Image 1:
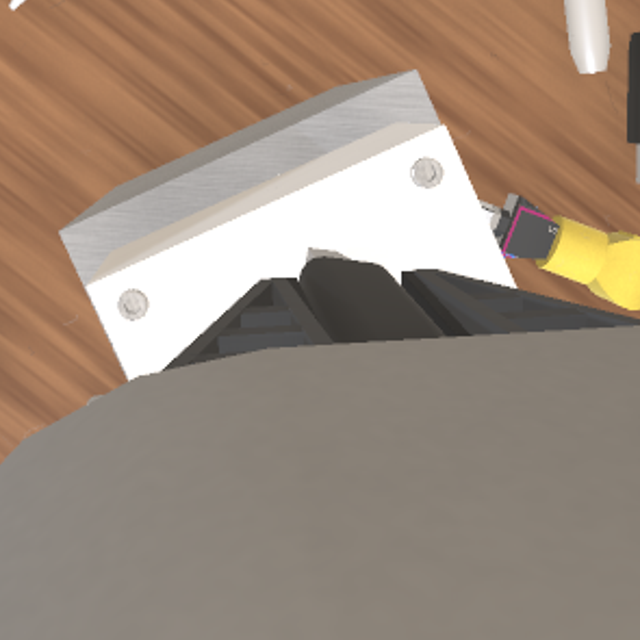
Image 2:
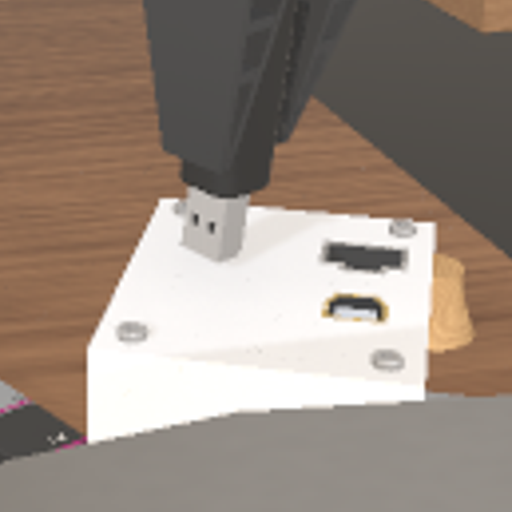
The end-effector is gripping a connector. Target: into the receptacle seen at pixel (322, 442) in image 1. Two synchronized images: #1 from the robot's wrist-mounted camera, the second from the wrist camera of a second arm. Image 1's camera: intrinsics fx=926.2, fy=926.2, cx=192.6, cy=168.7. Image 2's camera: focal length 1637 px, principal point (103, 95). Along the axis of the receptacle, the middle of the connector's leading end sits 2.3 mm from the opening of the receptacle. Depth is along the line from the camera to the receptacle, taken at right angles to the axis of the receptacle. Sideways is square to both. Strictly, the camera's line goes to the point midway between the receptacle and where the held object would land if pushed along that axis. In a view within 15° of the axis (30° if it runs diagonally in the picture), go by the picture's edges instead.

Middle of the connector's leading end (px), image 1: (327, 275)
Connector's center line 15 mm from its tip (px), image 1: (346, 305)
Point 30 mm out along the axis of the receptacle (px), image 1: (352, 529)
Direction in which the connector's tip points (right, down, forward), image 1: [-0.02, -0.15, 0.99]
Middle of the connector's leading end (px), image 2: (213, 250)
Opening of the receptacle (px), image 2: (356, 307)
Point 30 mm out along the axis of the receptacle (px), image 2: (368, 123)
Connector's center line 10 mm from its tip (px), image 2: (222, 193)
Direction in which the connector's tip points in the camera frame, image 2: [-0.11, 0.93, 0.34]
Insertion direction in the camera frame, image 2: [-0.01, 0.95, 0.32]
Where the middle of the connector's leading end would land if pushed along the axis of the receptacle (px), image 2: (213, 262)
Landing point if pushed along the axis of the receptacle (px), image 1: (325, 273)
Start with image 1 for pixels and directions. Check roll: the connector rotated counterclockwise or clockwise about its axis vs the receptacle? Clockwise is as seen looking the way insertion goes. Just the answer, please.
Clockwise
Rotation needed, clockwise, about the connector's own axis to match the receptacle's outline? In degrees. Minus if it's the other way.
-32
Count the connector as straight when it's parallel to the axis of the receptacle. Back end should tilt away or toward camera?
toward
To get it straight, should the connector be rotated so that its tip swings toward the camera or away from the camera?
Away from the camera
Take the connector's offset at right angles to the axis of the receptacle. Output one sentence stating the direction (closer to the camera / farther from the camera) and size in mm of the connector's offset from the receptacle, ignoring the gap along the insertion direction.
The connector is 23.7 mm closer to the camera.
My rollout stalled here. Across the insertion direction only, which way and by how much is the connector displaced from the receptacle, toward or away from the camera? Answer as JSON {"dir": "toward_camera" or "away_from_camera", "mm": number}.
{"dir": "toward_camera", "mm": 23.7}
